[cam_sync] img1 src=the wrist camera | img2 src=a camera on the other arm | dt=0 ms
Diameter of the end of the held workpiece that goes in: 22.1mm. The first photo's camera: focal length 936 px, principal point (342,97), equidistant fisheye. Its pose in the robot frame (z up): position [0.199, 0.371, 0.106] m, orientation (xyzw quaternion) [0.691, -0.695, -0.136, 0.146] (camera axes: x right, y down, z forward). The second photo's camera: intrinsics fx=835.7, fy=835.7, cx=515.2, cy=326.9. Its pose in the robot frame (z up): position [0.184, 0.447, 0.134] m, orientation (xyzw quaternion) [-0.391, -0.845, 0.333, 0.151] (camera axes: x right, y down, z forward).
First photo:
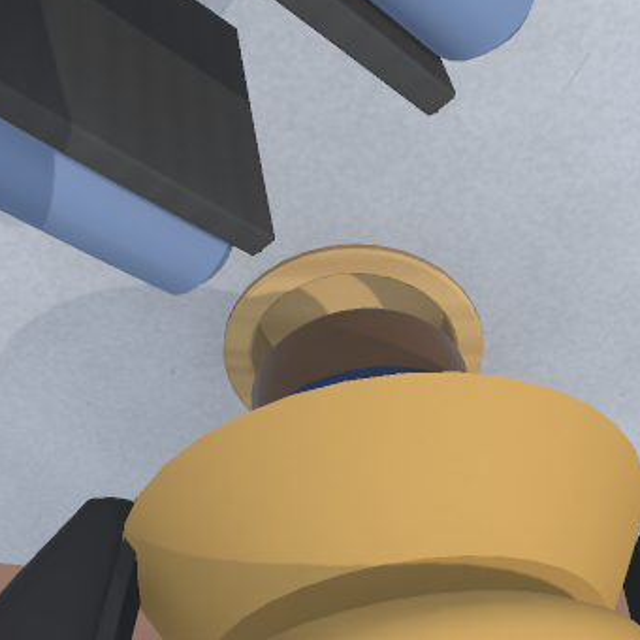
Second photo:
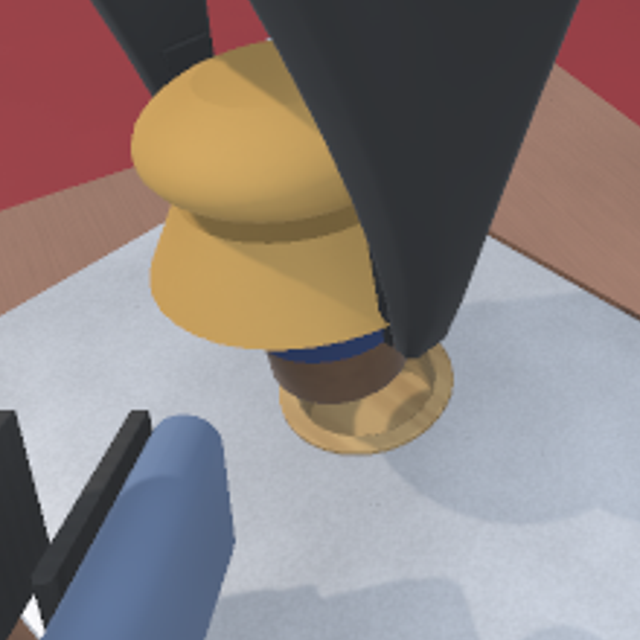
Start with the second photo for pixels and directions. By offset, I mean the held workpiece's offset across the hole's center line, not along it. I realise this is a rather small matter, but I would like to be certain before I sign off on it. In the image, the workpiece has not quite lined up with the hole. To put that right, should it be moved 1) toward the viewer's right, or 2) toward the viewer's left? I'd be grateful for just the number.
1
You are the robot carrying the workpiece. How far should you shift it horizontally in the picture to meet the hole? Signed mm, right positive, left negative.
+3.0 mm
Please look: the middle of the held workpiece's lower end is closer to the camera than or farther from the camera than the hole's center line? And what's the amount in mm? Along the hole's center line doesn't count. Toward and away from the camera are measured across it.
1.5 mm closer
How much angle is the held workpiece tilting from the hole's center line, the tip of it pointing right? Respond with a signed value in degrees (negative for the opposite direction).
0
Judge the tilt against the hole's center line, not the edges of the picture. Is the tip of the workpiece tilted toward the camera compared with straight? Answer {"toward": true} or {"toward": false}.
{"toward": true}
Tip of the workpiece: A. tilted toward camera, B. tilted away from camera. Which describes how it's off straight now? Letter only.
A
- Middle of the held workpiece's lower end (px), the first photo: (358,386)
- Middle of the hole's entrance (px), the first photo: (353,359)
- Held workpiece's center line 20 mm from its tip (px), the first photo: (386,540)
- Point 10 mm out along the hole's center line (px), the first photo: (356,419)
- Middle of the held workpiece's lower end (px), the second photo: (342,356)
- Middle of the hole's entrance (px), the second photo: (366,379)
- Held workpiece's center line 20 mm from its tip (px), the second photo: (318,256)
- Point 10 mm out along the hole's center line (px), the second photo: (358,339)
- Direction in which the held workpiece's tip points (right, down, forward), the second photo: [0.04, 0.75, 0.66]
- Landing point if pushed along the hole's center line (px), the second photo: (350,390)
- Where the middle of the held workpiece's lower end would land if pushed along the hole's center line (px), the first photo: (356,336)
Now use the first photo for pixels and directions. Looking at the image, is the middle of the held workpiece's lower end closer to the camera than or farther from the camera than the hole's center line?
Closer
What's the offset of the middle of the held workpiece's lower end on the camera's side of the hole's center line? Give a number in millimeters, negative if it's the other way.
3.3
